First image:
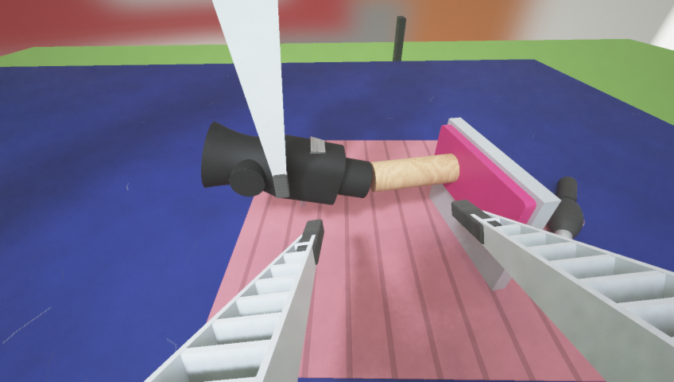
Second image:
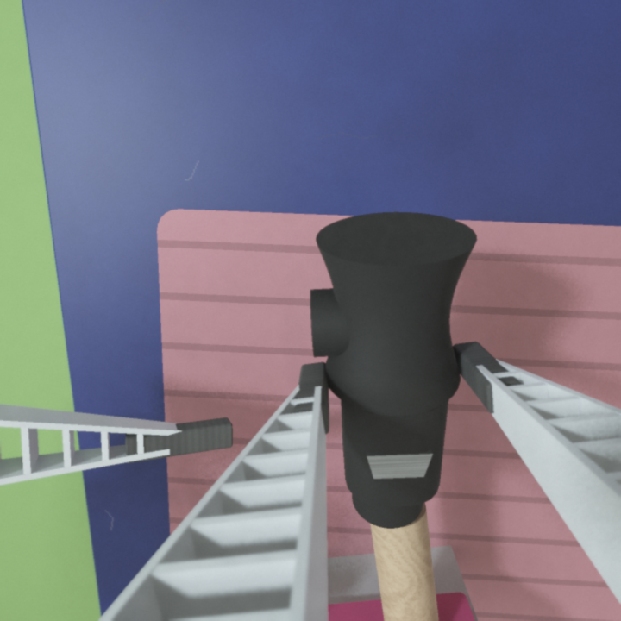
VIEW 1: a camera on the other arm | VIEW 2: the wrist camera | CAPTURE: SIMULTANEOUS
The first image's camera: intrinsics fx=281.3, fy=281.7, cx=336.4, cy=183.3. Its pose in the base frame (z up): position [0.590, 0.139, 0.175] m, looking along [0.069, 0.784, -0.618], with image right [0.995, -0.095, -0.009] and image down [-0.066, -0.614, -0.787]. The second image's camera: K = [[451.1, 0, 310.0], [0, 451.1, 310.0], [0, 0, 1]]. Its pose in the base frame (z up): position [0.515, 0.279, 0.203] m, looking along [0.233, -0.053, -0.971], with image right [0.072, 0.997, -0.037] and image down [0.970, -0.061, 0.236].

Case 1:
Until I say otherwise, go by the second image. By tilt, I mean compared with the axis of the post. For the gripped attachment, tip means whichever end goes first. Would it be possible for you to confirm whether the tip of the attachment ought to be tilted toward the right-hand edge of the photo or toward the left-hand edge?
It ought to be tilted toward the right-hand edge.
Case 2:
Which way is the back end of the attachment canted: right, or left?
It's canted right.
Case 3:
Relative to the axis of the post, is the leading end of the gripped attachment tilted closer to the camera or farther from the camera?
Farther
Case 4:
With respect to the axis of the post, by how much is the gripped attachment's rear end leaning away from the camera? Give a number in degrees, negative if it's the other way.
-15
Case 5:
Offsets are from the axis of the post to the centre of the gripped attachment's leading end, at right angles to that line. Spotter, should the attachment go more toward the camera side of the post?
No
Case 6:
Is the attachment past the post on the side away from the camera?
No
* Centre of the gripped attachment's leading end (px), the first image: (365, 179)
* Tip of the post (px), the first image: (371, 177)
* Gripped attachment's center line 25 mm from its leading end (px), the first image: (331, 174)
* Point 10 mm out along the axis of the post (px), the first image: (358, 178)
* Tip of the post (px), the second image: (396, 507)
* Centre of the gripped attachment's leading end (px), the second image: (387, 497)
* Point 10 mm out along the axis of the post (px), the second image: (393, 484)
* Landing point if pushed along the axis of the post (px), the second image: (388, 509)
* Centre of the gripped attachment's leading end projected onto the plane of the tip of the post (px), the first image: (373, 178)
